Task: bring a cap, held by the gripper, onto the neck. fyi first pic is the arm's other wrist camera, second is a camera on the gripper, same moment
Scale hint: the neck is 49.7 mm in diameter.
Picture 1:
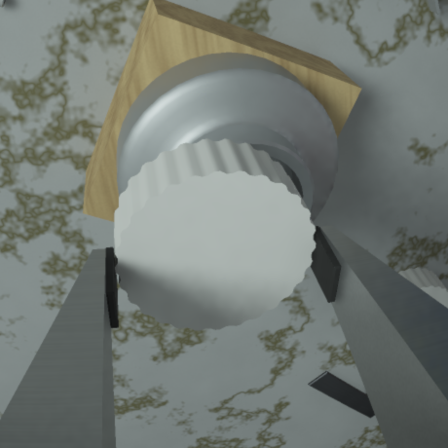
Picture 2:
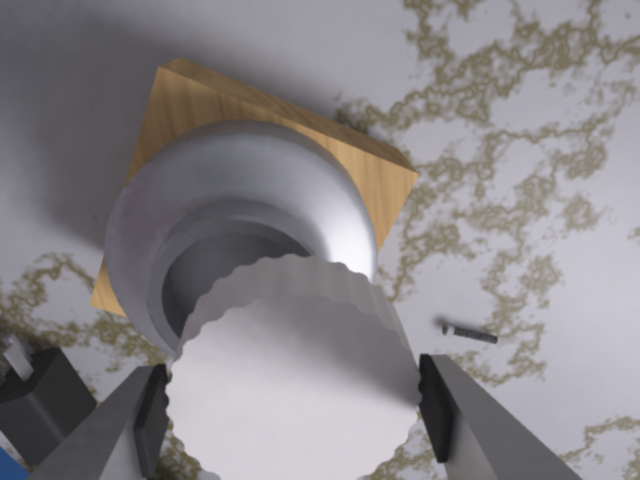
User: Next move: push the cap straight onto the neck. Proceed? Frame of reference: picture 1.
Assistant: Not yet. Move the cap 12.3 mm right and 10.4 mm farther from the camera. Then guide it straight on.
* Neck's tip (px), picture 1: [244, 208]
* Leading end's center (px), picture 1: [207, 221]
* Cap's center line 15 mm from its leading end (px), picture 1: [215, 252]
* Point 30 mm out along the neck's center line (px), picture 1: [266, 264]
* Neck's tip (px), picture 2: [238, 302]
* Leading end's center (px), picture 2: [294, 353]
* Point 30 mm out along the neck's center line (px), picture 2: [226, 373]
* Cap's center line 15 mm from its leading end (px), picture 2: [295, 394]
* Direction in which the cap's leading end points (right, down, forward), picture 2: [-0.06, -0.40, 0.91]
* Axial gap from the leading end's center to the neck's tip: 15.0 mm
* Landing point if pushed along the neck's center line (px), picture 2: [293, 320]
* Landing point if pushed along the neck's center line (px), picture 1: [200, 195]
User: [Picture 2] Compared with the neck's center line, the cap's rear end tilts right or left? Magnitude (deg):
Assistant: 0 deg
